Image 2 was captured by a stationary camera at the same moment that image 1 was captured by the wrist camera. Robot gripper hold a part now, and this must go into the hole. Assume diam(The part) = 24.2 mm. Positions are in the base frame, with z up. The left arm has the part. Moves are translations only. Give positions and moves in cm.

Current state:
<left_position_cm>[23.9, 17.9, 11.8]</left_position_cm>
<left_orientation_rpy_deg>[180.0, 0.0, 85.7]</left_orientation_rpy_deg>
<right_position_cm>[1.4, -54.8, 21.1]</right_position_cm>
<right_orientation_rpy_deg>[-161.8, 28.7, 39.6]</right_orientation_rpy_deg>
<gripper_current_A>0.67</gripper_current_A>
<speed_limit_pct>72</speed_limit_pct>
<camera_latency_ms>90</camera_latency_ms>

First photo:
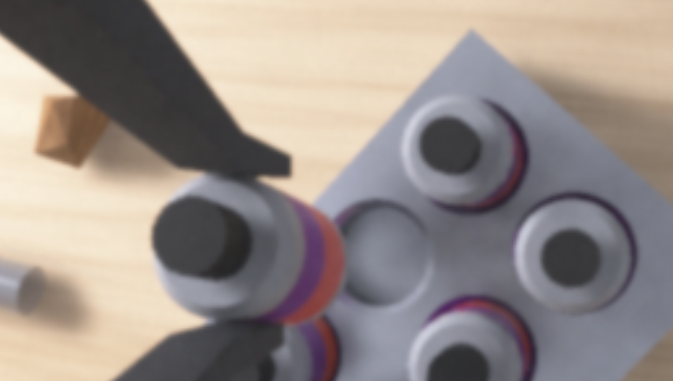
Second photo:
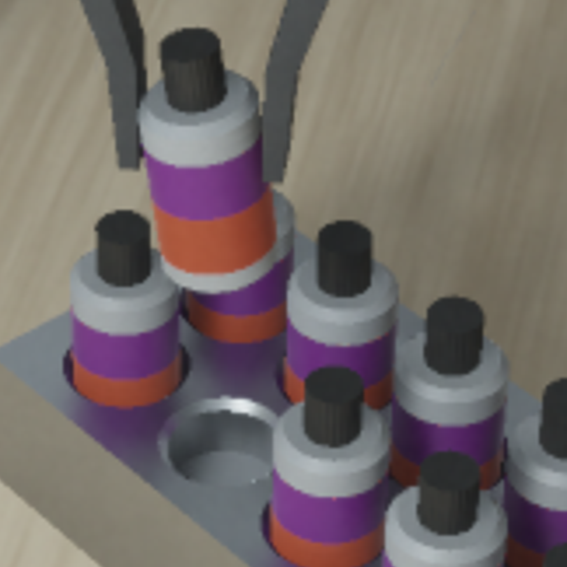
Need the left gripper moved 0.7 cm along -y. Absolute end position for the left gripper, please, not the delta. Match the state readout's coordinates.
[23.9, 17.2, 11.8]

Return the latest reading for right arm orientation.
[-161.8, 28.7, 39.6]
